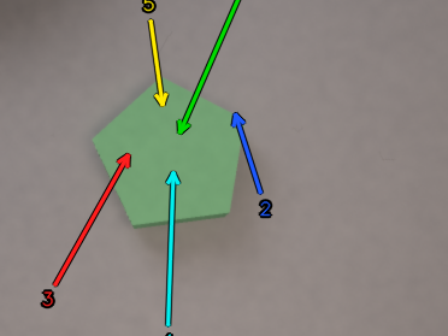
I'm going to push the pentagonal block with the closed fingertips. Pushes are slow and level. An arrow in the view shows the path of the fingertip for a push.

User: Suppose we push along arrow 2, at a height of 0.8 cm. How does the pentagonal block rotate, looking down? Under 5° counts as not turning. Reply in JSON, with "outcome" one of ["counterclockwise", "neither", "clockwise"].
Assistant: {"outcome": "counterclockwise"}

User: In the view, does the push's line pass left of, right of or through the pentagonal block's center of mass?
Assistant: Right of it

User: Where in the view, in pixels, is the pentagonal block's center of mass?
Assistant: (171, 157)

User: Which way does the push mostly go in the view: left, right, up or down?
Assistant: up

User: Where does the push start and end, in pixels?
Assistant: From (260, 192) to (235, 114)
